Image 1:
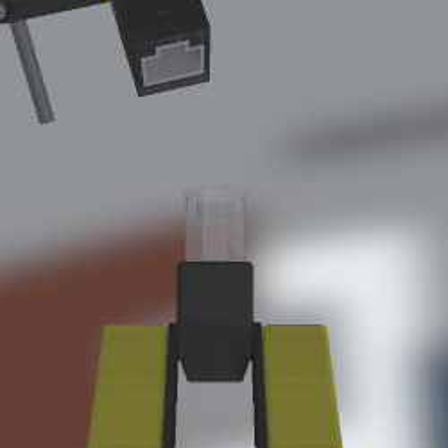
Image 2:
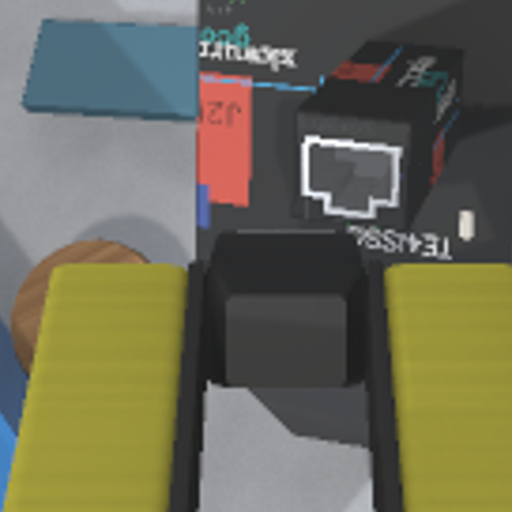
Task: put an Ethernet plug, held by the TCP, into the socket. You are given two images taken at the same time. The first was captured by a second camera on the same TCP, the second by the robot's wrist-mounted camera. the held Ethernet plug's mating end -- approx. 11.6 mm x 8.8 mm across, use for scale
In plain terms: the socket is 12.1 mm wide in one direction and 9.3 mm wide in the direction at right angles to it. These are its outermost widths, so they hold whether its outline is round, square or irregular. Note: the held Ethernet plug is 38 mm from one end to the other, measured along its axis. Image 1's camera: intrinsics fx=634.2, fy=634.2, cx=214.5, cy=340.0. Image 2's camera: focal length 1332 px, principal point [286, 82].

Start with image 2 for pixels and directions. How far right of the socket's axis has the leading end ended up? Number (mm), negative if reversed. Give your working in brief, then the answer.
Leading end at [286, 256], socket at [350, 171]
Gap along the axis ≈ 32.5 mm
Pushed straight in, it lands at [350, 171]
Its miss has a component of 0.1 px right
Scale that way ≈ 6.97 px/mm
Offset = 0.1 / 6.97 = 0.0 mm
Answer: 0.0

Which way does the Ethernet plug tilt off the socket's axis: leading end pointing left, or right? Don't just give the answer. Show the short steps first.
Leading end at [286, 256]
30 mm back along its center line: [286, 319]
If it were straight, that would be at [199, 369]
The difference has a component of 82.3 px right
At about 10.0 px/mm, that's 82.3 / 10.0 = 8.2 mm
Its tail end leans asin(8.2 / 30) = 16° that way, so its leading end points left
Answer: Left

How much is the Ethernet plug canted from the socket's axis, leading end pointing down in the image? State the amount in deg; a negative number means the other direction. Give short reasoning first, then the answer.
Leading end at [286, 256]
30 mm back along its center line: [286, 319]
If it were straight, that would be at [199, 369]
The difference has a component of 53.4 px up in the image
At about 9.56 px/mm, that's 53.4 / 9.56 = 5.6 mm
Its tail end leans asin(5.6 / 30) = 11° that way, so its leading end points down in the image
Answer: +11
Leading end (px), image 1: [215, 194]
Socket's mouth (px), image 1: [173, 65]
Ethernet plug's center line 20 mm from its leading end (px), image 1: [215, 291]
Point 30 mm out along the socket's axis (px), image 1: [211, 184]
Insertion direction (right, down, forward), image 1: [-0.28, -0.92, 0.26]
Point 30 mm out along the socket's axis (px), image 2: [291, 248]
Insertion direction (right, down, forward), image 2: [0.28, -0.24, 0.93]
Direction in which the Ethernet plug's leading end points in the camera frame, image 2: [0.00, -0.07, 1.00]
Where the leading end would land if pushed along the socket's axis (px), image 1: [173, 65]
